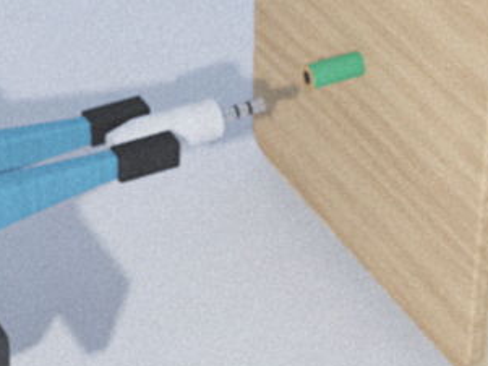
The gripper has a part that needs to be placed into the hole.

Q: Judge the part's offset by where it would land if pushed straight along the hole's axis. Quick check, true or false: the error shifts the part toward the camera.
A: False
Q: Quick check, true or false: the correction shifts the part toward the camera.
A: True
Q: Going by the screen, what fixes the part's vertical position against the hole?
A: Bring it higher
